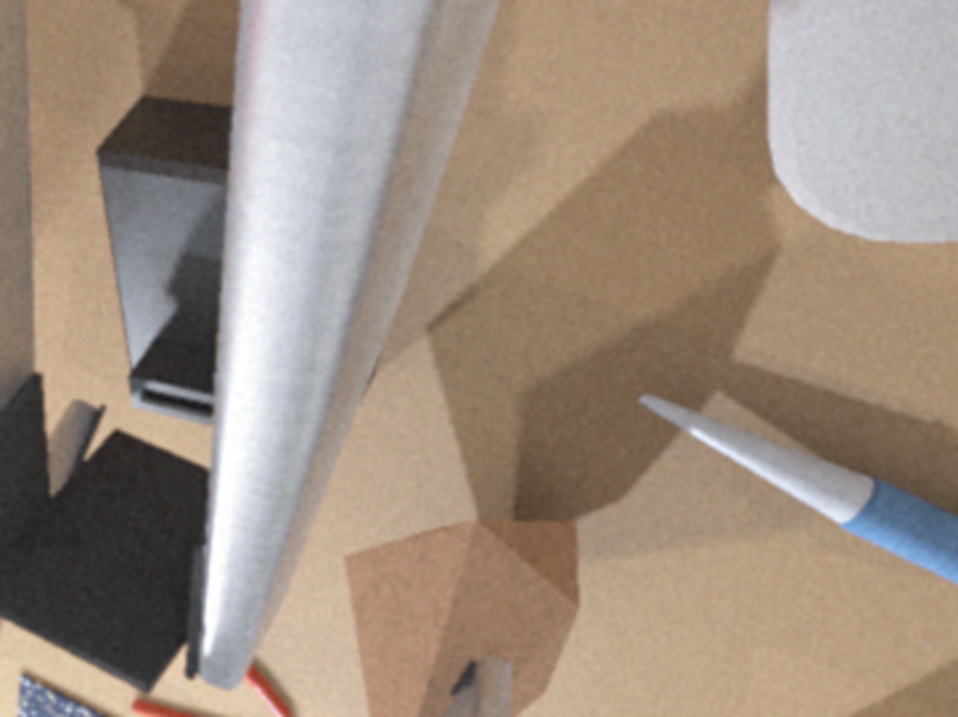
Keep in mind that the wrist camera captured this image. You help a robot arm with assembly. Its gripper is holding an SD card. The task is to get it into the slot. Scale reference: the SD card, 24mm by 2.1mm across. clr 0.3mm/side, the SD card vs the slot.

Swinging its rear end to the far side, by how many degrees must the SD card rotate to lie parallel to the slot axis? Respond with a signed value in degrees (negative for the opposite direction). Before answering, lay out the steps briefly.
If it were straight, the SD card would be seen about 52° from end-on
It's seen about 50° from end-on
Its rear end leans 52 - 50 = 2° to the near side, so its leading end points to the far side
Answer: +2
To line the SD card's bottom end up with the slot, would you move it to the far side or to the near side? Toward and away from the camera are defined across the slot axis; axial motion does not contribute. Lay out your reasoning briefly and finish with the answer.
Leading end at (196, 467), slot at (204, 409)
Gap along the axis ≈ 41.9 mm
Pushed straight in, it lands at (314, 270)
Its miss has a component of 174.6 px to the near side
Scale that way ≈ 4.5 px/mm
Offset = 174.6 / 4.5 = 38.8 mm
Answer: far side
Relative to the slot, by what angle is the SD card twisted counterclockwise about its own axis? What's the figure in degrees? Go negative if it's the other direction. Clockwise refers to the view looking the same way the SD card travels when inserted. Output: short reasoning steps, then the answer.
Across its leading end, its midline runs from (115, 432) to (282, 505)
Matched to the slot, that would run from (116, 440) to (283, 496)
So it's rolled about 7° clockwise
Answer: -7
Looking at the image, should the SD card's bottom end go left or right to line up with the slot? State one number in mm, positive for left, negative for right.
+3.4
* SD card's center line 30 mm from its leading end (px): (64, 629)
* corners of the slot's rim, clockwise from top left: (140, 389), (270, 419), (270, 431), (142, 400)
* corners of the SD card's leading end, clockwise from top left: (116, 426), (283, 499), (281, 511), (115, 438)
